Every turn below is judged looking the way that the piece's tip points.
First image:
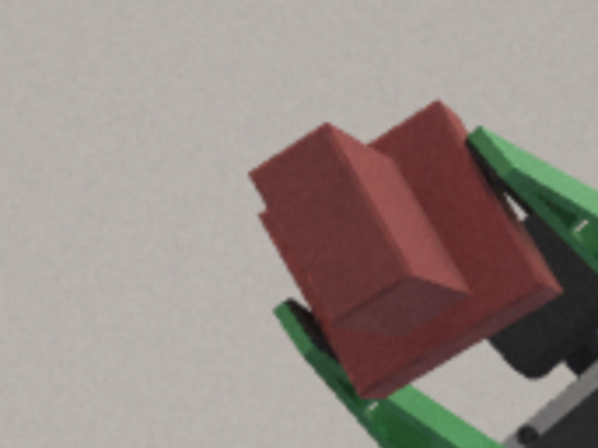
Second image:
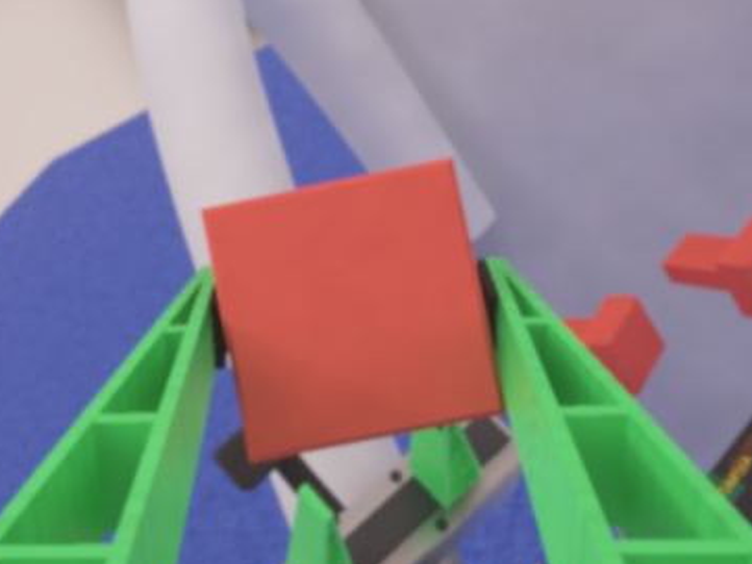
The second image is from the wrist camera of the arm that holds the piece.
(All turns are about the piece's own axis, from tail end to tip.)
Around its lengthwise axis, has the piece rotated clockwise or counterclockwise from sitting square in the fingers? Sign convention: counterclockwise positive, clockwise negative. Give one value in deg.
+10

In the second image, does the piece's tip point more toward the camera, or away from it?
Away

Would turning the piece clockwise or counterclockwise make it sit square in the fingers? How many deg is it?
Clockwise, 10°
